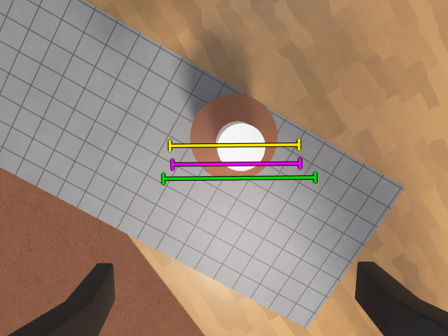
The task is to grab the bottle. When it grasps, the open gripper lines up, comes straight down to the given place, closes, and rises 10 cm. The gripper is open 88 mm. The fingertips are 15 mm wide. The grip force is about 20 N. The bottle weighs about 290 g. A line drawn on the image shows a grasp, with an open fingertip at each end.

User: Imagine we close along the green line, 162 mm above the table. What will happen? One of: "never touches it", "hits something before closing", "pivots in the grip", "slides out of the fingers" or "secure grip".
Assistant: never touches it
